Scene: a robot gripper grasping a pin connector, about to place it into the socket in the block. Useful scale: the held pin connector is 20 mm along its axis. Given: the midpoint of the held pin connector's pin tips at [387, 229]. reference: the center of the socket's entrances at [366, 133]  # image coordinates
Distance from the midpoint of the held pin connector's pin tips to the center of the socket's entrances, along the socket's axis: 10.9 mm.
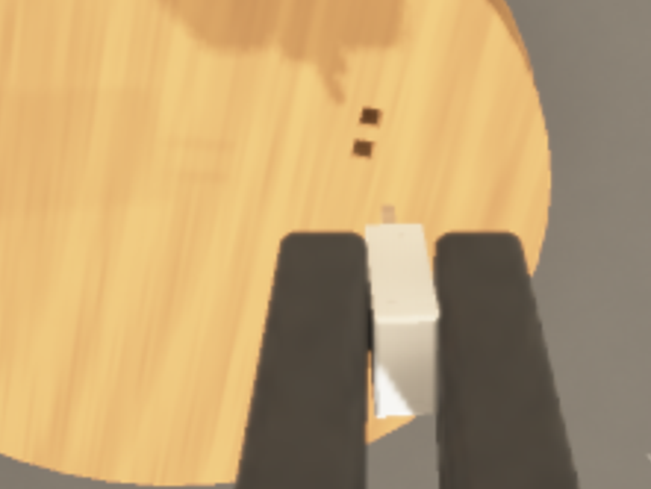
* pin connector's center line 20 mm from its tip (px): [406, 365]
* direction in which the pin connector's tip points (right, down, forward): [-0.06, -0.29, 0.95]
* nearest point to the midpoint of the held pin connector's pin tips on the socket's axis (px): [367, 206]
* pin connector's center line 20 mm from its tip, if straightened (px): [394, 404]
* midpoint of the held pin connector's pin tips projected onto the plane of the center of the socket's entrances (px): [384, 155]
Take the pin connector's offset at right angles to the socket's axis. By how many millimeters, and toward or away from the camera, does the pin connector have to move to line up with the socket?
2.5 mm toward the camera.
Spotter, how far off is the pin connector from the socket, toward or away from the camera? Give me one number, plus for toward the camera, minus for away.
-2.5 mm
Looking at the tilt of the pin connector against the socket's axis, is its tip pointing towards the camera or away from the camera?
away
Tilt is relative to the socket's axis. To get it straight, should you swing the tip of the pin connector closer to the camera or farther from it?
closer
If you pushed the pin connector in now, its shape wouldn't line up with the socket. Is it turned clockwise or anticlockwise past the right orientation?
It's turned anticlockwise past it.
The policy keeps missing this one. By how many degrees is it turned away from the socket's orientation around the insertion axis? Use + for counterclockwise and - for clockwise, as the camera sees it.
12°
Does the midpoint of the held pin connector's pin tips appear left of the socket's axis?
no
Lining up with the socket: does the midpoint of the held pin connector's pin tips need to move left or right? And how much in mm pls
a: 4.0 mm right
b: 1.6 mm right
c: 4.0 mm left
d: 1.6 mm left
d
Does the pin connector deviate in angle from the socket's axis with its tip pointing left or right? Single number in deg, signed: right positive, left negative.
-3
